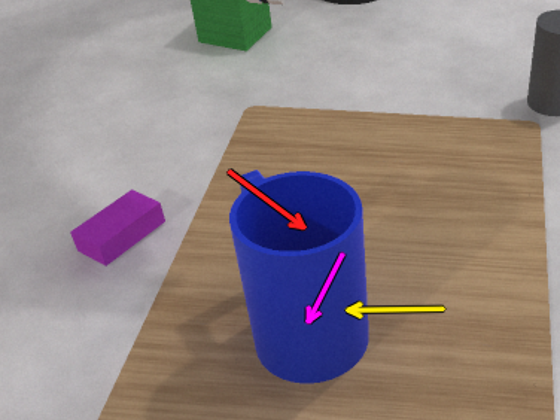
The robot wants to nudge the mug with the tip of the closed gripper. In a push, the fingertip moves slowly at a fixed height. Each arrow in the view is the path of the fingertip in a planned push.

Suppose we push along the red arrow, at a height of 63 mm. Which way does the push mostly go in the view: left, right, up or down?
right

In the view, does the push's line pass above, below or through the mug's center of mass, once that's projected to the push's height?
Above it

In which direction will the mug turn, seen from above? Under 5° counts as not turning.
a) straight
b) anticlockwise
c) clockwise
c
